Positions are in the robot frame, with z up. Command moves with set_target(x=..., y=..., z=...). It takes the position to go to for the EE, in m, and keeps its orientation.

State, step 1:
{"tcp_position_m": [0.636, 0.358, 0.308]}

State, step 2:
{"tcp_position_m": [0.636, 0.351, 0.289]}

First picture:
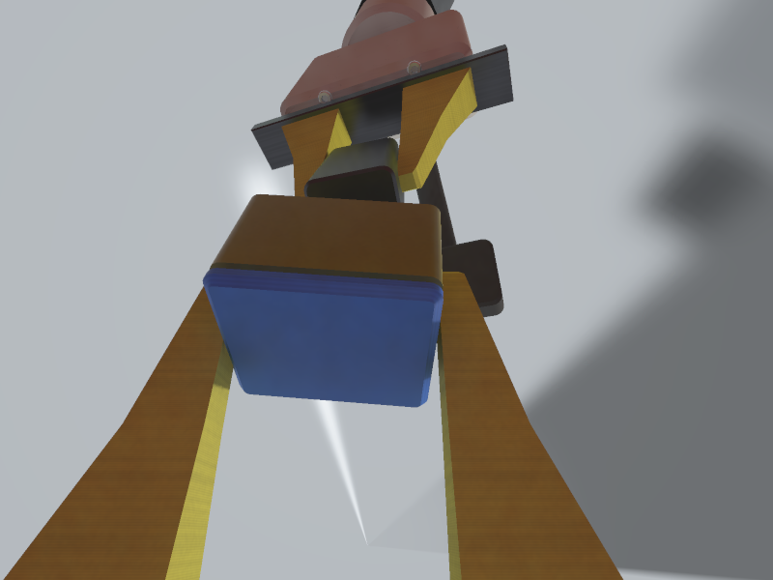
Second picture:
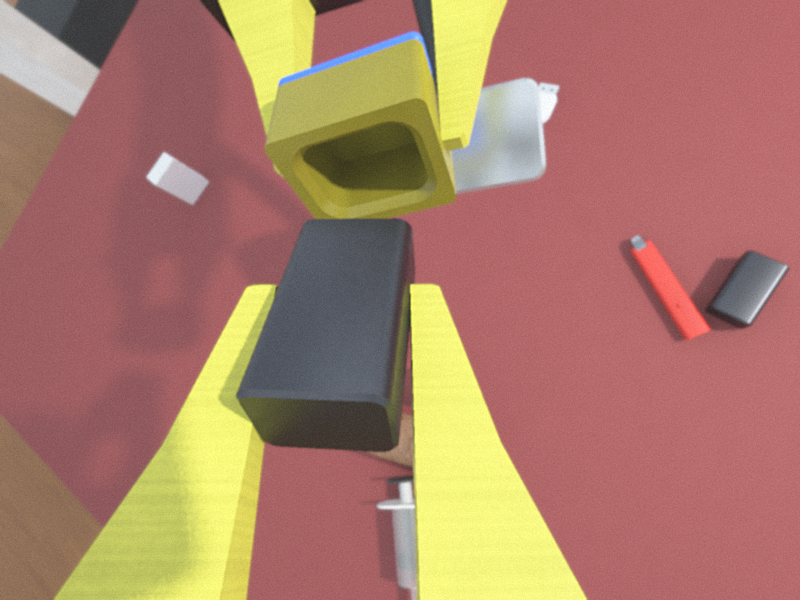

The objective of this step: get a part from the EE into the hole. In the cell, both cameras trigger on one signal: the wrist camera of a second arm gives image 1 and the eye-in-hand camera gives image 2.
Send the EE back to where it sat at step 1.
set_target(x=0.636, y=0.358, z=0.308)
